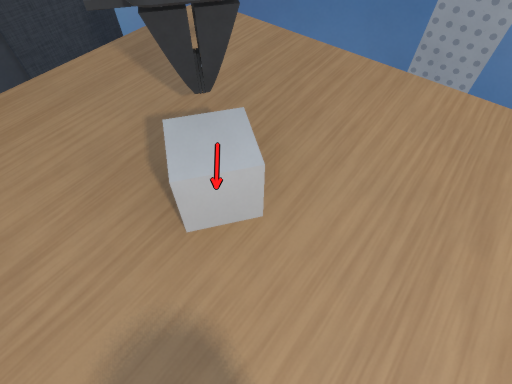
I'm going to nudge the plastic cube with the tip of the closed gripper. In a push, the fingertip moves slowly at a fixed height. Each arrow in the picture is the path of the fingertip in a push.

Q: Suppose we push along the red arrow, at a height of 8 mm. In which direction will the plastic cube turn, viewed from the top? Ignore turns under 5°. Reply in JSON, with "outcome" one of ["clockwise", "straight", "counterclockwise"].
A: {"outcome": "straight"}
